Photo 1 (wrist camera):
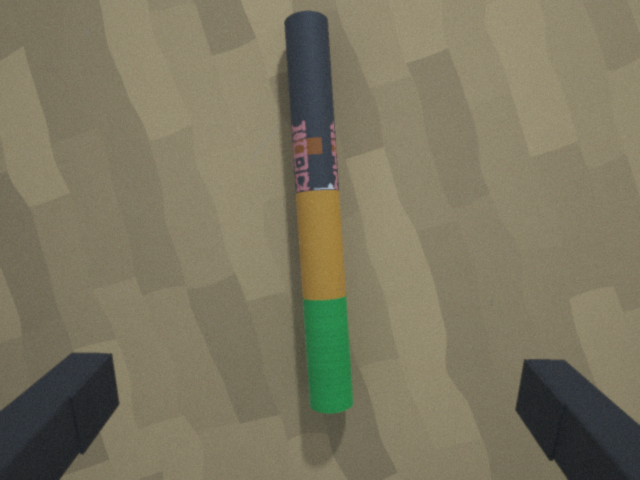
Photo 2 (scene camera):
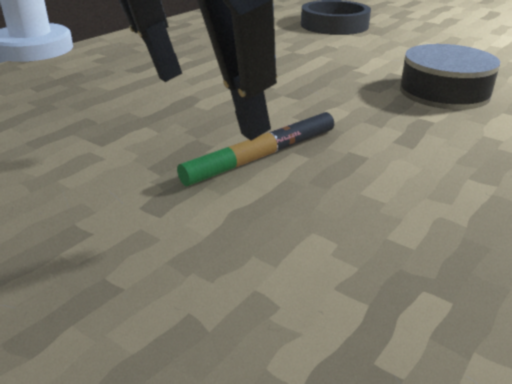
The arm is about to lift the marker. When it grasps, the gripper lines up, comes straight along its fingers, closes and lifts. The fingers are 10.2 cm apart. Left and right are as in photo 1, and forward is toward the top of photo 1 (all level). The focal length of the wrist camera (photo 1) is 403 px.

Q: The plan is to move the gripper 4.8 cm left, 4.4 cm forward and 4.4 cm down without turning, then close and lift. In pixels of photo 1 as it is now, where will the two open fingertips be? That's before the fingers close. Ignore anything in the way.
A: (44, 213) and (326, 217)

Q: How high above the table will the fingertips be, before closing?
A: 1.1 cm

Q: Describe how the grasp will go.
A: A finger hits the marker on the way in.

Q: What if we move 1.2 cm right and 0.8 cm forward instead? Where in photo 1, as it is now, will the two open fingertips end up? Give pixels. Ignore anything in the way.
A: (163, 346) and (566, 352)

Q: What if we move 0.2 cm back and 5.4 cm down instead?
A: (187, 334) and (449, 337)
